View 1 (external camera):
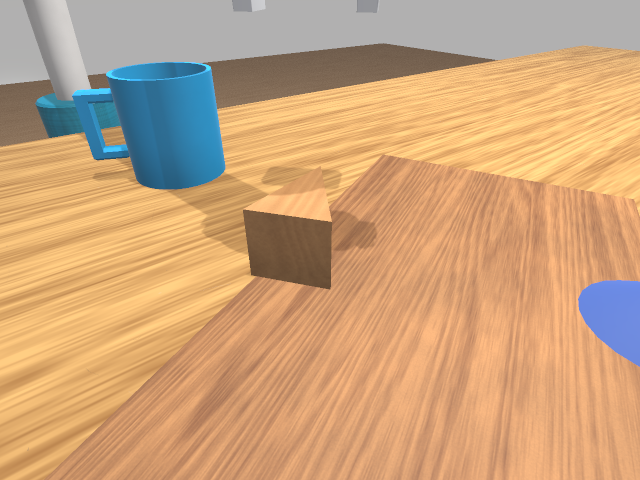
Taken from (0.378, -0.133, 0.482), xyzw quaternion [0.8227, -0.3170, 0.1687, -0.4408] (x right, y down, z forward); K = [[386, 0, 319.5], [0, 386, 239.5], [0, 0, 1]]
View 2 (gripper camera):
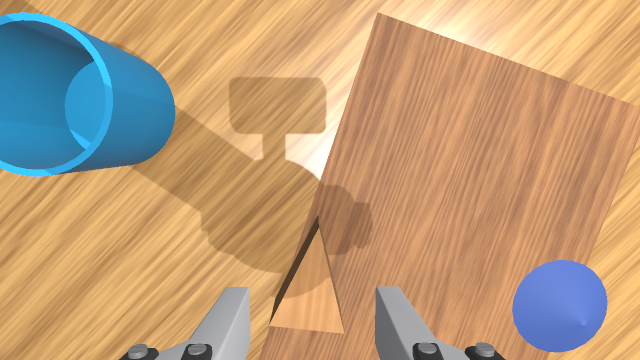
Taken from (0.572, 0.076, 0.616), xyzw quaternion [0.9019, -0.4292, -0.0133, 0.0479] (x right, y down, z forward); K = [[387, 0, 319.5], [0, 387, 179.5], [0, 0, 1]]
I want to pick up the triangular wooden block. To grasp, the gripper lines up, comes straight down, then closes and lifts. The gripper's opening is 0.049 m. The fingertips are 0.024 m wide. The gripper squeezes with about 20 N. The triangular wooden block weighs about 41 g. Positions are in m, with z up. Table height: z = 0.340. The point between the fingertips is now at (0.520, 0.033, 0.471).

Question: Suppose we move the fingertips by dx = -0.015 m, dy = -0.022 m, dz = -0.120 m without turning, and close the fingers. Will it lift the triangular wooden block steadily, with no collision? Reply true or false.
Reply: false

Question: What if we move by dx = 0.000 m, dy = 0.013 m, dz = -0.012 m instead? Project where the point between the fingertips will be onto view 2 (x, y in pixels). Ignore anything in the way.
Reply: (289, 285)

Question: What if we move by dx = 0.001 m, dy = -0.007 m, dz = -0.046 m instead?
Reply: (324, 281)

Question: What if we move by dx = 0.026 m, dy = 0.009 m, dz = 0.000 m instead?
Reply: (336, 251)

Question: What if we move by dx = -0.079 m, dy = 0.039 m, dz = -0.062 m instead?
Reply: (169, 330)

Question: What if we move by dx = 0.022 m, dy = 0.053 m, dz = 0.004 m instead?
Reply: (238, 188)

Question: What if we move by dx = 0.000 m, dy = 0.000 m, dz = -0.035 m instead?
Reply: (312, 283)
